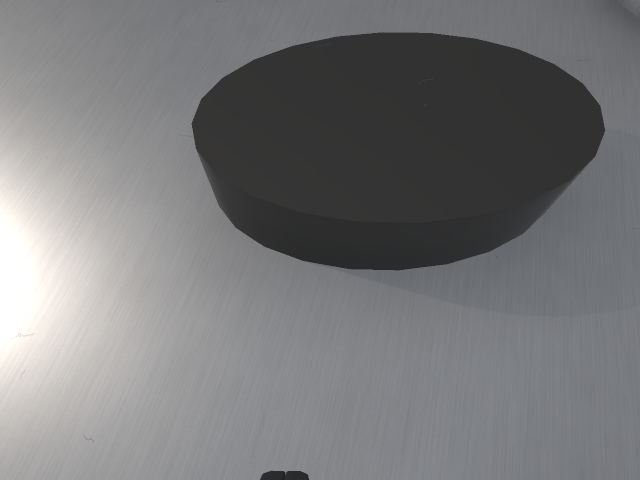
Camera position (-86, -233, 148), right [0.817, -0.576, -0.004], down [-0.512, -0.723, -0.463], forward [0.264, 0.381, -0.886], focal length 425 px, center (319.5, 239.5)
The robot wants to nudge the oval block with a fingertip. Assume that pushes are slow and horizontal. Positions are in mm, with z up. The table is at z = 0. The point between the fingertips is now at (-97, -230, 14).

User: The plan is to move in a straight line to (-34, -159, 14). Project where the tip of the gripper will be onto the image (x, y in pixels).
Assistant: (322, 192)

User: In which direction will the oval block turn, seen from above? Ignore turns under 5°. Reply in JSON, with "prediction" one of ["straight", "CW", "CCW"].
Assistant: {"prediction": "CW"}
